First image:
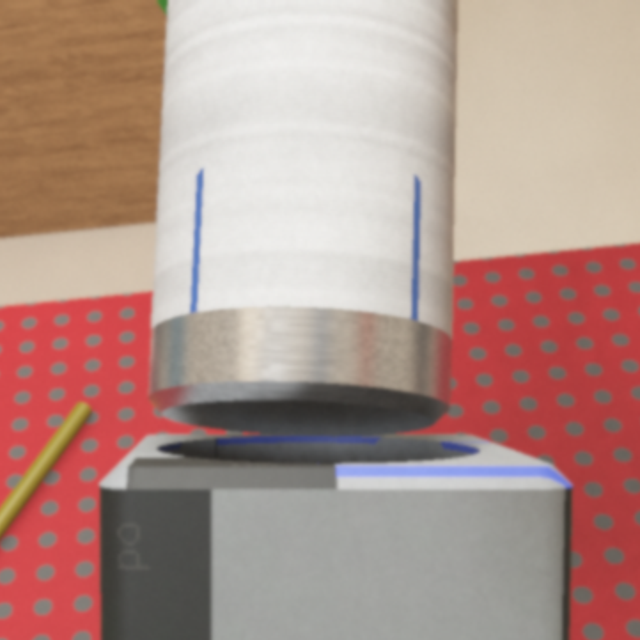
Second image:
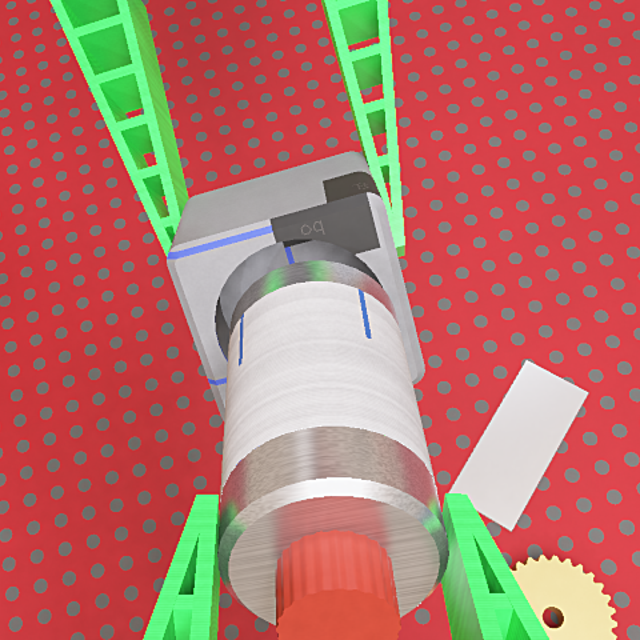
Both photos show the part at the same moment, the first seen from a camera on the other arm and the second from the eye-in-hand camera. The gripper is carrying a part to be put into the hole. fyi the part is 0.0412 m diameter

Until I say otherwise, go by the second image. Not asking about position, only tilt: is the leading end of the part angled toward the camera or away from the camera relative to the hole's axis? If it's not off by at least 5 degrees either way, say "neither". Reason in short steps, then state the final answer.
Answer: If it were straight, the part would be seen about 24° from end-on
It's seen about 35° from end-on
Its back end leans 35 - 24 = 11° away from the camera, so its leading end points toward the camera
Answer: Toward
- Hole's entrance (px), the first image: (316, 447)
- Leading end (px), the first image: (297, 420)
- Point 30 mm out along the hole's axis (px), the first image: (317, 226)
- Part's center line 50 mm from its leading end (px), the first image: (309, 72)
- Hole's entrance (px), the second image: (301, 322)
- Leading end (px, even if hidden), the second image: (313, 328)
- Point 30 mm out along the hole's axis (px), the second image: (305, 377)
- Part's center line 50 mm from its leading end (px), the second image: (325, 472)
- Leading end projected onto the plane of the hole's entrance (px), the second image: (312, 322)
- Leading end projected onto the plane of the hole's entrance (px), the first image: (297, 447)
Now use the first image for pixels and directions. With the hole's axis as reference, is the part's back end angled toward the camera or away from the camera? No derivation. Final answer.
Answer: Away
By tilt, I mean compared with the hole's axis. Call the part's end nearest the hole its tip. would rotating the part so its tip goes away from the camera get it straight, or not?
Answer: yes
